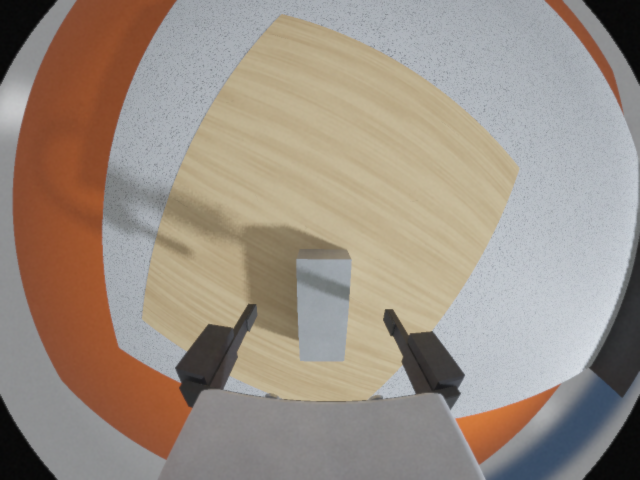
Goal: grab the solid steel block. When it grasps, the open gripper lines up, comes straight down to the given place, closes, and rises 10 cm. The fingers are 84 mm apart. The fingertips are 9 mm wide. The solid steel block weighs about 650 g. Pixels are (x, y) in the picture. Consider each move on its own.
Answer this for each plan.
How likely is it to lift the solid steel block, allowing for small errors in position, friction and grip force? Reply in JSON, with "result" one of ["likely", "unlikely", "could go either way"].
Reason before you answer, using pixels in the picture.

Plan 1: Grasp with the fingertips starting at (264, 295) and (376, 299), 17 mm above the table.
Way in: clear.
The fingers overlap it by 10 mm from their tips.
Width at the pads: 36 mm
Once gripped, the pads press on it head-on.
Weight: about 650 g
Center of mass: (322, 308), 10 mm horizontally from the middle of where it's gripped
The pads can hold that.
Answer: {"result": "likely"}

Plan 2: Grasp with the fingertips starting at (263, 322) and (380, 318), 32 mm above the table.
Way in: clear.
Between the pads: nothing. They close 5 mm short of it.
Answer: {"result": "unlikely"}

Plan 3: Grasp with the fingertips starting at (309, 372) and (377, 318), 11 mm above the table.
Way in: clear.
The fingers overlap it by 16 mm from their tips.
They meet a corner or a slope.
That's too steep for friction to hold.
Answer: {"result": "unlikely"}

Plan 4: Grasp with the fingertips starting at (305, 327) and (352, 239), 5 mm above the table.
Way in: a finger hits the solid steel block at (308, 345).
Answer: {"result": "unlikely"}

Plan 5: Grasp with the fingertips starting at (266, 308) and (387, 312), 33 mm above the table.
Way in: clear.
Between the pads: nothing. They close 6 mm short of it.
Answer: {"result": "unlikely"}

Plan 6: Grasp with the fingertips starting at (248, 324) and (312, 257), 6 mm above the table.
Way in: a finger hits the solid steel block at (307, 260).
Answer: {"result": "unlikely"}
